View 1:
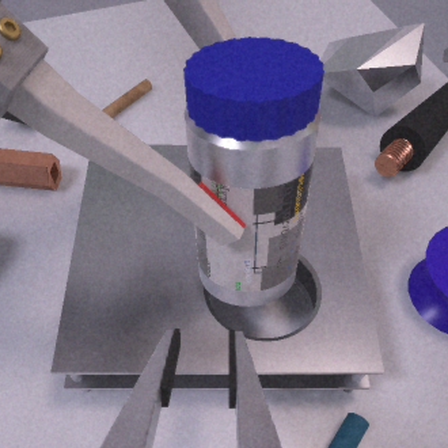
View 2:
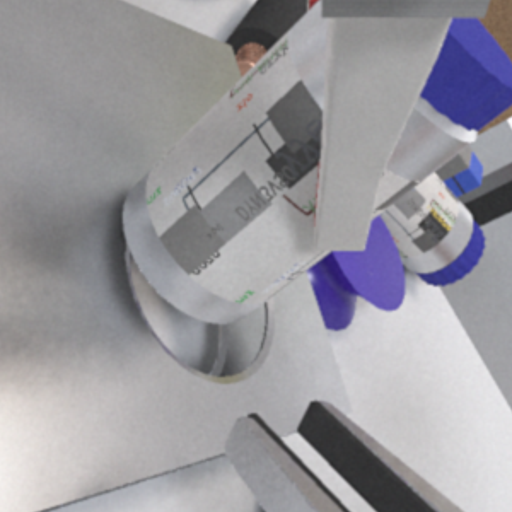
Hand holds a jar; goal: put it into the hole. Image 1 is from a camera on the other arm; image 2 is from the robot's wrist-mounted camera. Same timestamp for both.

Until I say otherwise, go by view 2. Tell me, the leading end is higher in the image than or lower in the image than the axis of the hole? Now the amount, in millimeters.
8.9 mm higher
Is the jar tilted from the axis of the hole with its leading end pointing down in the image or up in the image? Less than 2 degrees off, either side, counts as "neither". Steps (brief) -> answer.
Leading end at (190, 249)
30 mm back along its center line: (265, 184)
If it were straight, that would be at (275, 200)
The difference has a component of 19.5 px up in the image
At about 4.08 px/mm, that's 19.5 / 4.08 = 4.8 mm
Its rear end leans asin(4.8 / 30) = 9° that way, so its leading end points down in the image
Final answer: down
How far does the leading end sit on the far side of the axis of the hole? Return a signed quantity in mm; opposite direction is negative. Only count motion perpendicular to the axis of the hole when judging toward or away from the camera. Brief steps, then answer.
View 2: leading end at (190, 249), hole at (206, 278)
View 1: leading end at (247, 271), hole at (262, 287)
Let g be the gap along the axis, d the offset away from view 2's camera, and s the offset downward in view 2
s ≈ -8.9 mm
In view 2 it looks -0.4 mm out along the axis: 0.78 g + 0.62 d + 0.02 s = -0.4
In view 1 it looks -8.6 mm across the axis (right is positive): 0.84 d + 0.54 s = -8.6
Solving: g = 3.3 mm, d = -4.5 mm
Final answer: -4.5
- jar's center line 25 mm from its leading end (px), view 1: (248, 231)
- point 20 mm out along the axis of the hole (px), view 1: (267, 262)
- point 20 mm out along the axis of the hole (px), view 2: (261, 249)
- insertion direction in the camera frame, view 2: [-0.75, 0.49, 0.45]
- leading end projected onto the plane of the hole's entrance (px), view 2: (182, 254)
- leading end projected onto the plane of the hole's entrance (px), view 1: (246, 275)
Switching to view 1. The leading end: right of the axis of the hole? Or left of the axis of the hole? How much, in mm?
8.4 mm left
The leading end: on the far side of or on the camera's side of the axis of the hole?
far side
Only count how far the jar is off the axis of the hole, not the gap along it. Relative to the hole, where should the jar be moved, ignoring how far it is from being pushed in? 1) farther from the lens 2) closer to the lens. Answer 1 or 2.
2
